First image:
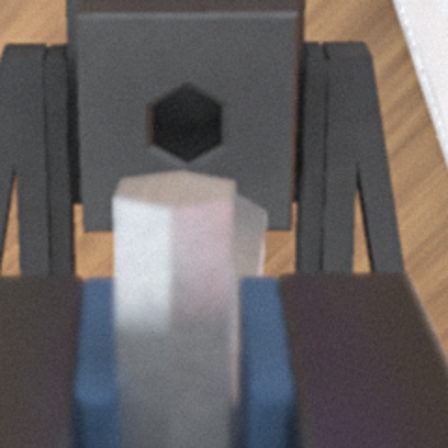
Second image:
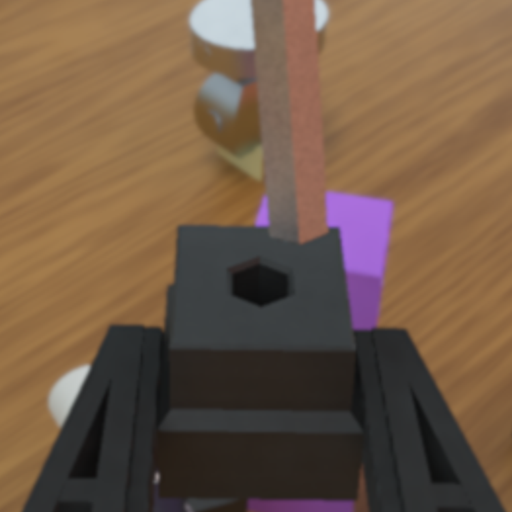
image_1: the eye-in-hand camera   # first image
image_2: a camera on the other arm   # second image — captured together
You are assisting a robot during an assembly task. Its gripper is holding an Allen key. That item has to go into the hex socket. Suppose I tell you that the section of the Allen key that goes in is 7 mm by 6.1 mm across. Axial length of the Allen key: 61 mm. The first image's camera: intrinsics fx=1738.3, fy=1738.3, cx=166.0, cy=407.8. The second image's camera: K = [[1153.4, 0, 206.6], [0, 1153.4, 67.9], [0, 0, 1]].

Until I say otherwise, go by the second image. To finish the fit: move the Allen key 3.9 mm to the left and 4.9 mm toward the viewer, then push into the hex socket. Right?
Not yet. That move goes the wrong way. Tilt the Allen key's back end 6° to the right and 5° toward the viewer, pivoting on its tip. Move the Allen key 3.9 mm to the left and 4.9 mm away from the viewer. Then guide it straight in.
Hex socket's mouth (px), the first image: (187, 127)
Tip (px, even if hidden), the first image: (230, 227)
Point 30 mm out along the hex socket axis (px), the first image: (193, 258)
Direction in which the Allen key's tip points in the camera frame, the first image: [0.09, -0.40, 0.91]
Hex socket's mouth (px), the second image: (260, 281)
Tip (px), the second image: (298, 228)
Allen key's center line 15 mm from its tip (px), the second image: (289, 101)
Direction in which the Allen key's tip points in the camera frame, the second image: [0.09, 0.90, 0.42]
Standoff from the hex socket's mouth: 11.7 mm
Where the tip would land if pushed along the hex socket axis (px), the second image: (293, 312)
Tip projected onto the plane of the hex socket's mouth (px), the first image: (225, 179)

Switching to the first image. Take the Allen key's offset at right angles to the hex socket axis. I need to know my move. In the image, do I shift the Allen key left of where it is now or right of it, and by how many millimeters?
Left of it, 3.2 mm

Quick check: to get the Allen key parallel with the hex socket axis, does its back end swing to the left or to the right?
Right

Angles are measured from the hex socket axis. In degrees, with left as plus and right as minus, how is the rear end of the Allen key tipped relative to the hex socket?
+5°

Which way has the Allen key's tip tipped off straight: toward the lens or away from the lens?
Away from the lens, by 6°.
